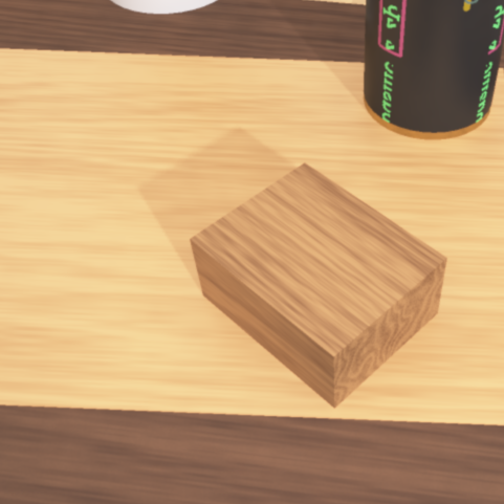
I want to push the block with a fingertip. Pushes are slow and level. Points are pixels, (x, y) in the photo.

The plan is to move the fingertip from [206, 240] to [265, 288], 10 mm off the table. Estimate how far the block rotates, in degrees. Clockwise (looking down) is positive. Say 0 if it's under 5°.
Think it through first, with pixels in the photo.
In the photo, it goes mostly right.
The center of mass is at [318, 277]. Projected to the push's height, it's at [319, 289].
The push's line passes below the center of mass.
Pushing right, below the center of mass, turns it counterclockwise.
Answer: -18
